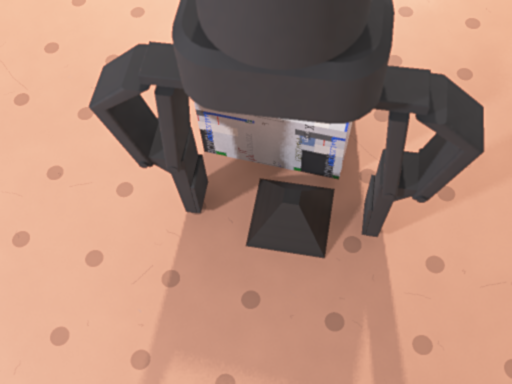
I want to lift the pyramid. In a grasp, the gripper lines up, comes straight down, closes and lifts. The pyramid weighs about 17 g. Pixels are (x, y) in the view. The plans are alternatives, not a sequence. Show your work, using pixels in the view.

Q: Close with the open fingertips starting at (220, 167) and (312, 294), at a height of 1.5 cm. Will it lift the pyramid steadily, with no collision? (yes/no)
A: Way in: clear.
The fingers overlap it by 0.5 cm from their tips.
They meet a corner or a slope.
That's too steep for friction to hold.
Answer: no

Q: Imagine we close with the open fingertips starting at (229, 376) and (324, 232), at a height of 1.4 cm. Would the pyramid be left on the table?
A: Way in: a finger hits the pyramid at (308, 220).
Answer: Yes.
